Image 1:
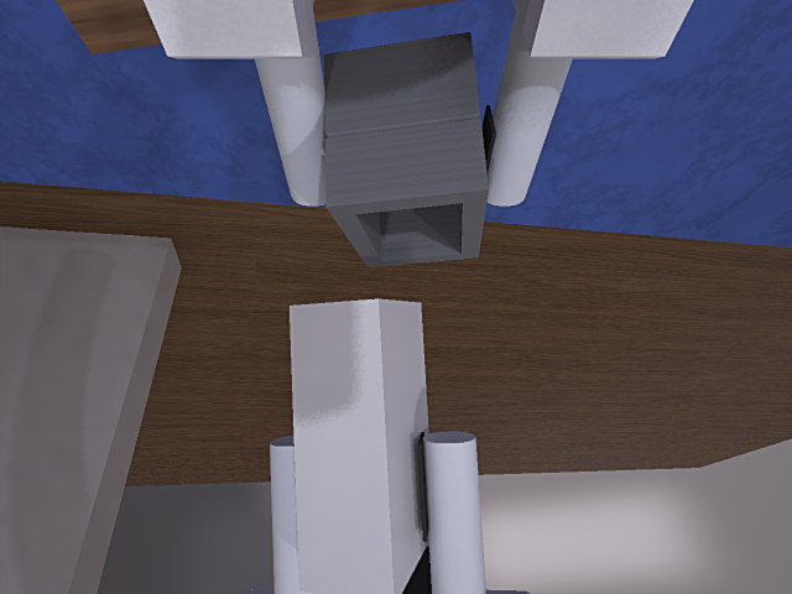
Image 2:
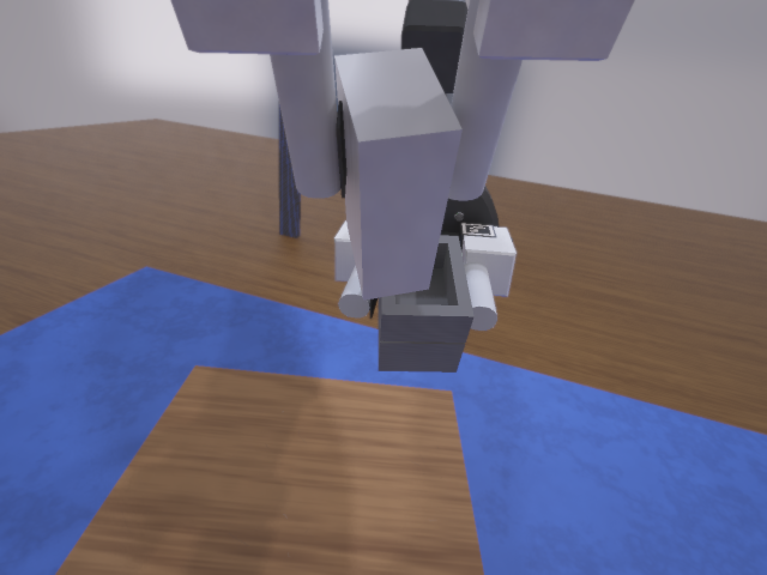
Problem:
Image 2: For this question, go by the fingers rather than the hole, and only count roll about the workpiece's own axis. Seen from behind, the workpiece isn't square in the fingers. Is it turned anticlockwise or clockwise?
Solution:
anticlockwise
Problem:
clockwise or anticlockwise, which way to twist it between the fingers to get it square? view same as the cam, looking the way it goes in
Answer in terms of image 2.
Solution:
clockwise
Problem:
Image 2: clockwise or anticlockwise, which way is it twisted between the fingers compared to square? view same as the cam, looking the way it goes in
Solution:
anticlockwise
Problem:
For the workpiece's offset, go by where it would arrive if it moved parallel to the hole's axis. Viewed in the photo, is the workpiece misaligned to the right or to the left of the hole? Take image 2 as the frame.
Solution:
Left
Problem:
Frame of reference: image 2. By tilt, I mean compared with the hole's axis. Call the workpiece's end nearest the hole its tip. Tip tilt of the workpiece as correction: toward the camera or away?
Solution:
As correction, the tip should be tilted 10° toward the camera.
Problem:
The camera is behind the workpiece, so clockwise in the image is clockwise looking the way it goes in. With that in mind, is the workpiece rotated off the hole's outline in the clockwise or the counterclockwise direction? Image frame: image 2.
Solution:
It's rotated off in the counterclockwise direction.
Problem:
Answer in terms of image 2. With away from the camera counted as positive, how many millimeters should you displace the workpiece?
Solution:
8.0 mm
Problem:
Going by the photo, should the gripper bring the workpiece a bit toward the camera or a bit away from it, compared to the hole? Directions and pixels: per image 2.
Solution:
A bit away from the camera, 8.0 mm.
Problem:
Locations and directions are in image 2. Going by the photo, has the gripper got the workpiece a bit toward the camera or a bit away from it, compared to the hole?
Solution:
A bit toward the camera, 8.0 mm.
